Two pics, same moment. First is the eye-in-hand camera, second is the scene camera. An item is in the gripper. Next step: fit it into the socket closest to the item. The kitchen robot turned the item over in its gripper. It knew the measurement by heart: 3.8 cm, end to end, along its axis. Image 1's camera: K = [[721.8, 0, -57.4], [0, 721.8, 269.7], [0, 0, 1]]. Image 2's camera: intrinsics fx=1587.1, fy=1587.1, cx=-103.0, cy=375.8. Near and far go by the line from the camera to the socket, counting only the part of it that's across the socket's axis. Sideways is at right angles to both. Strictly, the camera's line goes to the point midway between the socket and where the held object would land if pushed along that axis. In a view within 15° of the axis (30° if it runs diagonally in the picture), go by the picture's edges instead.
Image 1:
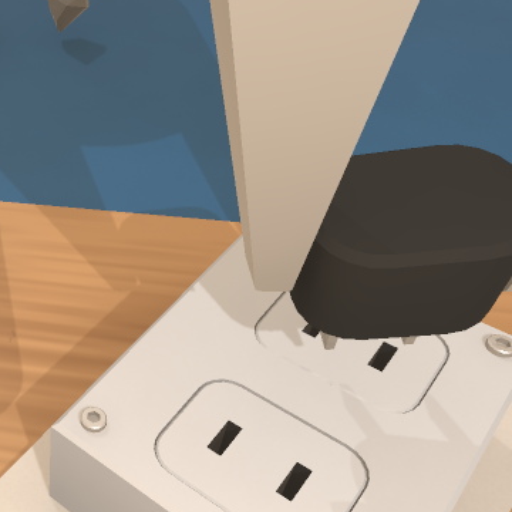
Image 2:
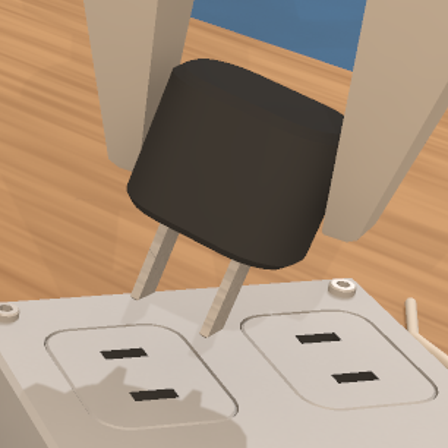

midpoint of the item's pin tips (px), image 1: (363, 332)
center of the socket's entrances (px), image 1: (349, 339)
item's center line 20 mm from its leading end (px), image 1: (388, 269)
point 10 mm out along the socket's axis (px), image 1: (365, 304)
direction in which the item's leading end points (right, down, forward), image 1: [0.25, 0.57, 0.78]
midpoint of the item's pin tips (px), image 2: (175, 314)
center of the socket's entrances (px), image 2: (138, 373)
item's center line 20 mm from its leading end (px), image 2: (223, 201)
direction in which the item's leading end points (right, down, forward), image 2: [-0.29, 0.85, 0.45]
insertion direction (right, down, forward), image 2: [-0.07, 0.85, 0.52]
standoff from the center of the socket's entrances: 9 mm
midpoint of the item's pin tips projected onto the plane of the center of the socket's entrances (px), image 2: (166, 363)
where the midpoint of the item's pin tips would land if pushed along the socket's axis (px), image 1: (348, 364)
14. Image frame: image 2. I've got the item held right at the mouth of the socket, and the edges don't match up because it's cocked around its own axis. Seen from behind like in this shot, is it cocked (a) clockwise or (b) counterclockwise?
b
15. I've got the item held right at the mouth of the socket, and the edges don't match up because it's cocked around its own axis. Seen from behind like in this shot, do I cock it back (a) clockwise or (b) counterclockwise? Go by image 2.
a
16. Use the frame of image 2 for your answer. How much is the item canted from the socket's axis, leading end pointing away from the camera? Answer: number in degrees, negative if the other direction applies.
-6
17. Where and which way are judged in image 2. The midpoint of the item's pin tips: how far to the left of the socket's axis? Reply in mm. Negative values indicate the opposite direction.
-4
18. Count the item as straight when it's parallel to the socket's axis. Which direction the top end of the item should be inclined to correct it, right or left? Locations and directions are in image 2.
It should be inclined to the left.
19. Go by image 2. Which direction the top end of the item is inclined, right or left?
It is inclined to the right.
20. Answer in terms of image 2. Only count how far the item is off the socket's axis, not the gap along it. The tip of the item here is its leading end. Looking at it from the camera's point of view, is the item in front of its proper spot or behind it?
behind
